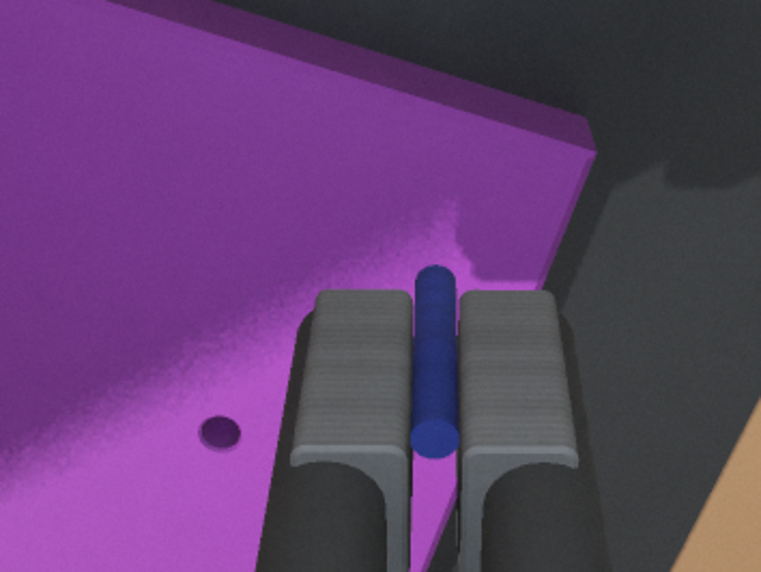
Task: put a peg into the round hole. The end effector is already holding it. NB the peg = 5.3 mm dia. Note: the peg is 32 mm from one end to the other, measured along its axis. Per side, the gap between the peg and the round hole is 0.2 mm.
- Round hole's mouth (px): (220, 434)
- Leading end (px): (435, 282)
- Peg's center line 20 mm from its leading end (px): (435, 372)
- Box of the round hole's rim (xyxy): [201, 417, 240, 450]
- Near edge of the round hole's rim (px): (222, 418)
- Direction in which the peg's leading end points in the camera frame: [0.00, -0.50, 0.86]
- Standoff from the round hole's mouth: 6.8 mm
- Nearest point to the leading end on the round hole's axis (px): (212, 462)
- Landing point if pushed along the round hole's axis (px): (435, 258)
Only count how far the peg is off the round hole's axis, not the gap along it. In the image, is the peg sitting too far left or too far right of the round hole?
Right
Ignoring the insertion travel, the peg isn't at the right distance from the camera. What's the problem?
It's too close to the camera.
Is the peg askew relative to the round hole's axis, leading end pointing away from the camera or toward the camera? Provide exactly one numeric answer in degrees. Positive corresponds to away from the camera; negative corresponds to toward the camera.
-3
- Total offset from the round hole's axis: 41.6 mm
